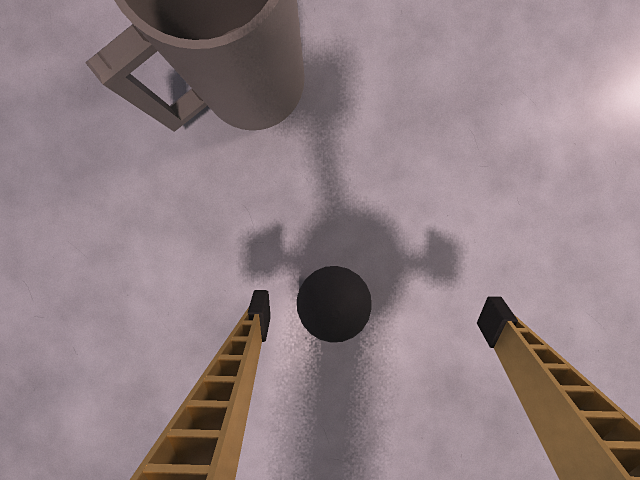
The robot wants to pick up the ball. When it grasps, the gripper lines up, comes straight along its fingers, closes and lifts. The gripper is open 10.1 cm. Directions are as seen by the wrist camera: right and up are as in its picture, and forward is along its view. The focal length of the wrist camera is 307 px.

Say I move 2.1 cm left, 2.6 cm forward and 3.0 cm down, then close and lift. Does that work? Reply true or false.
false

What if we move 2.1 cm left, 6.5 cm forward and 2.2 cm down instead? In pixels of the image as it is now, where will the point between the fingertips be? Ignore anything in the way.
[328, 318]

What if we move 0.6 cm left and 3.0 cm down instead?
[363, 369]

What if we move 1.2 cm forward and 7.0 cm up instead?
[371, 166]

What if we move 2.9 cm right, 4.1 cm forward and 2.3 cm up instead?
[410, 254]
